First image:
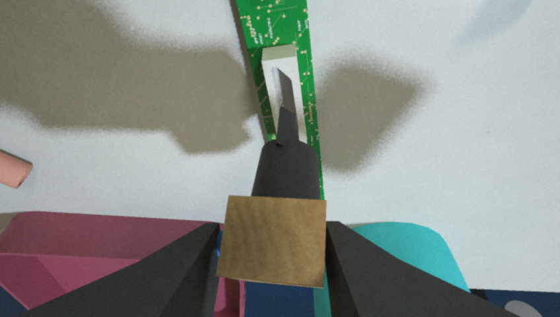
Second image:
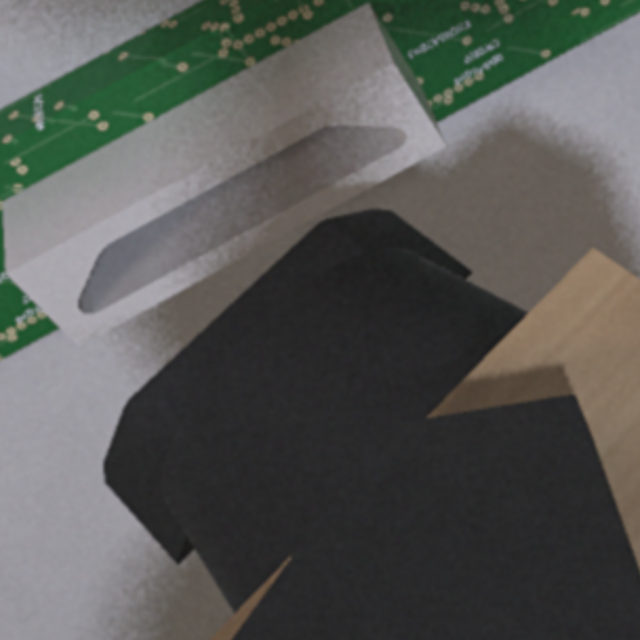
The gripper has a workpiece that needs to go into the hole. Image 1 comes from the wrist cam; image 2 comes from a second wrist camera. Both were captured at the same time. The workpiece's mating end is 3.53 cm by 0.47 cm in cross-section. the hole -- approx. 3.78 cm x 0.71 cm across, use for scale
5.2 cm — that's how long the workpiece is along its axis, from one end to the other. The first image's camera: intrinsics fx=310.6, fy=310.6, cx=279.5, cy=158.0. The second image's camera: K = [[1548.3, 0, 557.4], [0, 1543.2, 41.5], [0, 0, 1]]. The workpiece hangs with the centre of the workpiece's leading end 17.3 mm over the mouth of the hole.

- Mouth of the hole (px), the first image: (287, 108)
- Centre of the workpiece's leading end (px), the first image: (292, 131)
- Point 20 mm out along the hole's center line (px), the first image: (287, 139)
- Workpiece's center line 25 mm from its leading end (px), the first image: (286, 197)
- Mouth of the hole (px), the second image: (232, 208)
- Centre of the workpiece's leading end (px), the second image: (236, 320)
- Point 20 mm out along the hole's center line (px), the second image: (264, 345)
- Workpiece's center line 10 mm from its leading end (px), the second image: (299, 378)
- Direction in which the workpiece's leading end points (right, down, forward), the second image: [-0.69, -0.40, 0.61]
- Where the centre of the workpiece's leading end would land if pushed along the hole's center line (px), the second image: (210, 203)
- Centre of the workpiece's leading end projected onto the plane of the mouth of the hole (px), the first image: (291, 105)
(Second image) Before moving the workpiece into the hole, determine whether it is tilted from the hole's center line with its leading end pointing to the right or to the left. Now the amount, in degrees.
Left, 25.2°
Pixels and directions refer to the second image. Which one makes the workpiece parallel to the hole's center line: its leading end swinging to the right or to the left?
Right
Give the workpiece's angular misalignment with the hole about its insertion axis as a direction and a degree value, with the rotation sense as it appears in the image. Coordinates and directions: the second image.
clockwise 2.9 deg
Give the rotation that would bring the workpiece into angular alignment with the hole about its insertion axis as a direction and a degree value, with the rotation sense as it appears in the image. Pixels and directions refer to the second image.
anticlockwise 2.9 deg
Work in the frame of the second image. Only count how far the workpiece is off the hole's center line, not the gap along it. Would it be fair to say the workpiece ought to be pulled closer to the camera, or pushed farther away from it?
pushed
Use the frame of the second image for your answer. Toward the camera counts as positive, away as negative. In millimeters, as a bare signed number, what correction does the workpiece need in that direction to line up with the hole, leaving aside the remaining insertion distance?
-1.3
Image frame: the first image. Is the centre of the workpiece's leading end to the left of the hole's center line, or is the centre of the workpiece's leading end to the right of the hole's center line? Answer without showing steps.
Right
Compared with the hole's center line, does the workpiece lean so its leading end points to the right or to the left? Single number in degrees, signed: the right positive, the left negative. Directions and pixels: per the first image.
+5.9
